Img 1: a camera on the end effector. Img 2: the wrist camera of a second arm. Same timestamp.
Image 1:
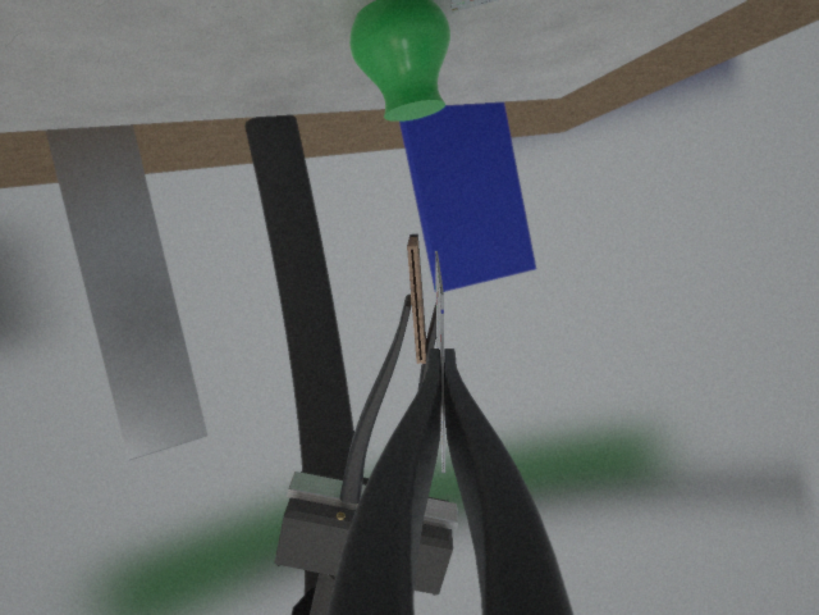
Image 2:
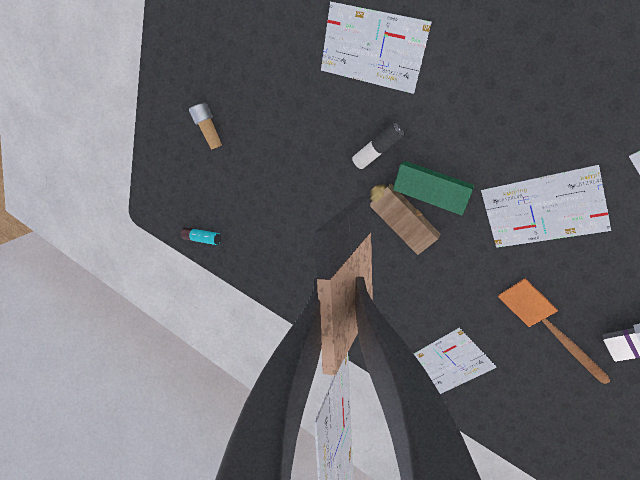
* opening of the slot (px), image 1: [416, 306]
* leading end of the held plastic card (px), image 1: [437, 312]
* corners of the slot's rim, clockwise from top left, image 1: [411, 251], [413, 251], [422, 358], [419, 358]
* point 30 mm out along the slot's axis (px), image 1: [415, 322]
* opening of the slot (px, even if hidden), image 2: [351, 335]
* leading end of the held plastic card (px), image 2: [333, 379]
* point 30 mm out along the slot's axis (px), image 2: [353, 399]
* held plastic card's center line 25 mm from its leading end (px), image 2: [335, 428]
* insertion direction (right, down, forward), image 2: [-0.05, -0.96, -0.27]
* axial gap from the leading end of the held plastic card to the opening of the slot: 24 mm
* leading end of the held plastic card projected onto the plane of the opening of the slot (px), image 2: [330, 330]
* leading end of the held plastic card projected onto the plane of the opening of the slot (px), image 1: [436, 300]
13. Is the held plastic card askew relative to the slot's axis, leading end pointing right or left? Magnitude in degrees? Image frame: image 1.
0 deg
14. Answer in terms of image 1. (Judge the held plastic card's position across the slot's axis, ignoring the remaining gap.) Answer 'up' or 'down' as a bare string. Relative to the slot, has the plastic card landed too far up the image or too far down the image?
up
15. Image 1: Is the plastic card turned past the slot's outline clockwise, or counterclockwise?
clockwise
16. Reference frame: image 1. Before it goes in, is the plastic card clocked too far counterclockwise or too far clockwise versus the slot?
clockwise
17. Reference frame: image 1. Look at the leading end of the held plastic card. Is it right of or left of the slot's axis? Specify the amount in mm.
9 mm right
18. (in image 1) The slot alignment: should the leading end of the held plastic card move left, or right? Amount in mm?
9 mm left
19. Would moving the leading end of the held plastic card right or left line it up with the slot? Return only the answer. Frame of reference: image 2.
right
